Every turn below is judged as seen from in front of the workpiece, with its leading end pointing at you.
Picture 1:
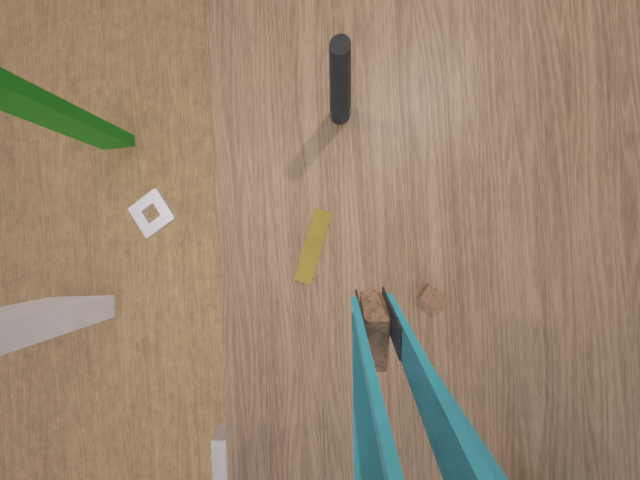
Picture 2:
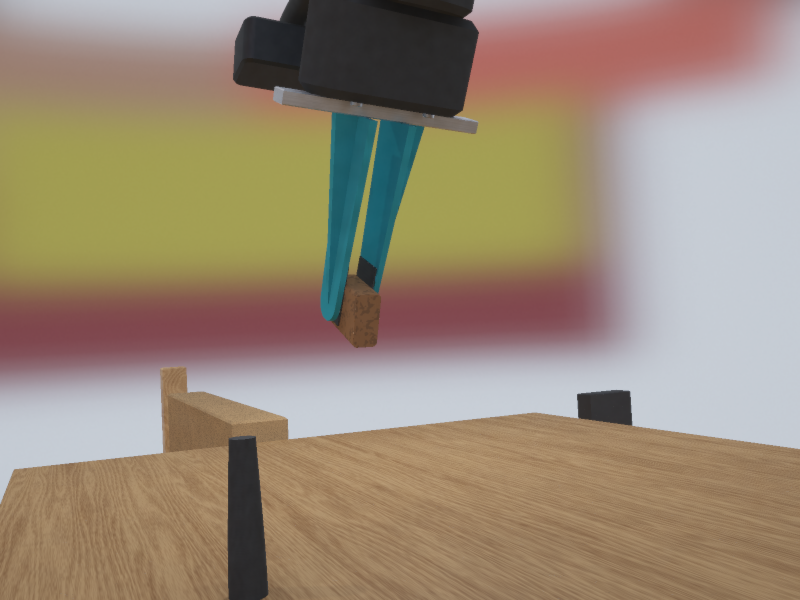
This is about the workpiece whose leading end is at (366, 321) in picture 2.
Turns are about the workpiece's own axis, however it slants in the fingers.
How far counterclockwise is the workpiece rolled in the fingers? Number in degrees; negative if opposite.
4
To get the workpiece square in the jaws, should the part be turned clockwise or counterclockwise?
Clockwise
